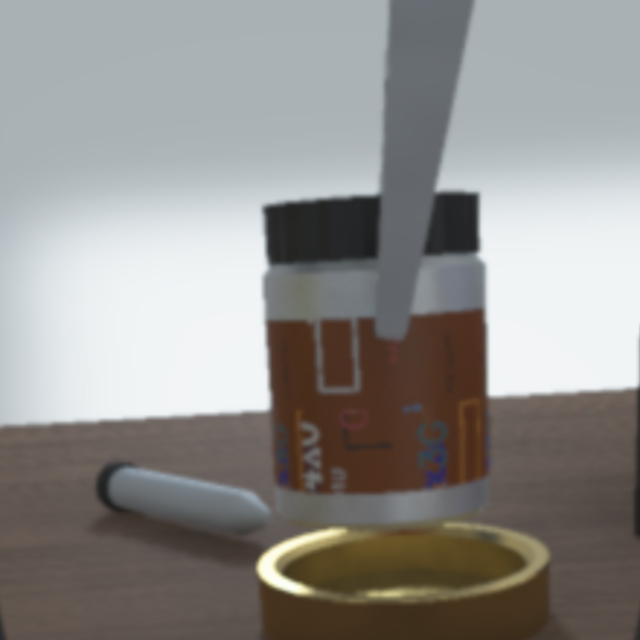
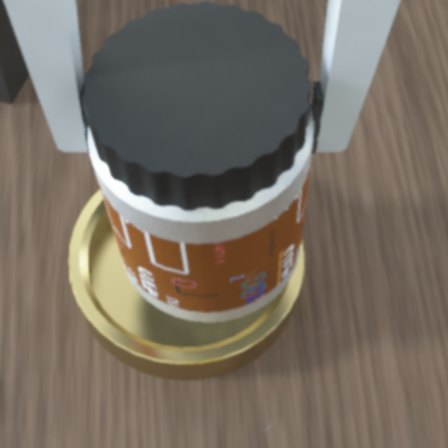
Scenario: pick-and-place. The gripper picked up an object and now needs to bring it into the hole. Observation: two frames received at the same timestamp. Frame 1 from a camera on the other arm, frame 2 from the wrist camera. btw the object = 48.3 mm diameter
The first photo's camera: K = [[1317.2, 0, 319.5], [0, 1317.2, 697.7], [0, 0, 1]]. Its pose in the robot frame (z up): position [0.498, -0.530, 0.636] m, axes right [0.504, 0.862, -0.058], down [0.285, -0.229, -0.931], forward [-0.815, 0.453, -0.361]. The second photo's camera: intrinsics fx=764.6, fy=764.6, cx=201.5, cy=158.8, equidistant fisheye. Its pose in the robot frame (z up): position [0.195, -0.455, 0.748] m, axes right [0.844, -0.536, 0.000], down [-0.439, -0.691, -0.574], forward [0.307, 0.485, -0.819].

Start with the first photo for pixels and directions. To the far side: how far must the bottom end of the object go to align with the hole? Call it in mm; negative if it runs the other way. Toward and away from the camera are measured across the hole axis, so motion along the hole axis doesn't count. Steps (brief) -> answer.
The first photo: leading end at (383, 512), hole at (402, 557)
The second photo: leading end at (211, 242), hole at (186, 251)
Let g be the gap along the axis, d the offset away from the first photo's camera, and s the offset to the right in the first photo
s ≈ -4.1 mm
In the first photo it looks 10.4 mm out along the axis: 0.96 g + 0.26 d = 10.4
In the second photo it looks 6.8 mm across the axis (right is positive): -1.0 d + 0.05 s = 6.8
Solving: g = 12.7 mm, d = -7.0 mm
Answer: 7.0

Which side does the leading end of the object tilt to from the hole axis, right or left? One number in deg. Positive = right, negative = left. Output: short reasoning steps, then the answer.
Leading end at (383, 512)
50 mm back along its center line: (373, 281)
If it were straight, that would be at (373, 281)
The difference has a component of 0.1 px left
At about 4.68 px/mm, that's 0.1 / 4.68 = 0.0 mm
Its top leans asin(0.0 / 50) = 0° that way
Answer: 0

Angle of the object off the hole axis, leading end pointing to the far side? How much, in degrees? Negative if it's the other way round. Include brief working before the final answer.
If it were straight, the object would be seen about 77° from end-on
It's seen about 80° from end-on
Its top leans 80 - 77 = 3° to the far side, so its leading end points to the near side
Answer: -3

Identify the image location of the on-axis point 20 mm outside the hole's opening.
(399, 473)

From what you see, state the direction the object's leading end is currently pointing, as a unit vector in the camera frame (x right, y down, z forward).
[0.06, 0.95, 0.31]

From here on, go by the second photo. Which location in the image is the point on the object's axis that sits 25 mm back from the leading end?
(206, 192)

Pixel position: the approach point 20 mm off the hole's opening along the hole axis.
(184, 215)

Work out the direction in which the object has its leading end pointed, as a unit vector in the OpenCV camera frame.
[0.05, 0.57, 0.82]

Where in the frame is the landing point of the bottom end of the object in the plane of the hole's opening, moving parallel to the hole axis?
(210, 264)

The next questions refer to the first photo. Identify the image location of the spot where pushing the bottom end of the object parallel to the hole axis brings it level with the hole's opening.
(385, 566)

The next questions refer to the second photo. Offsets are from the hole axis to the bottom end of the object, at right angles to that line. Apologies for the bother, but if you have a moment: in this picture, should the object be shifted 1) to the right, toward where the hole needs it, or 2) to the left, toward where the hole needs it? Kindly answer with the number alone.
2

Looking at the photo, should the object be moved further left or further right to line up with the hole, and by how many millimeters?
Further left, 6.9 mm
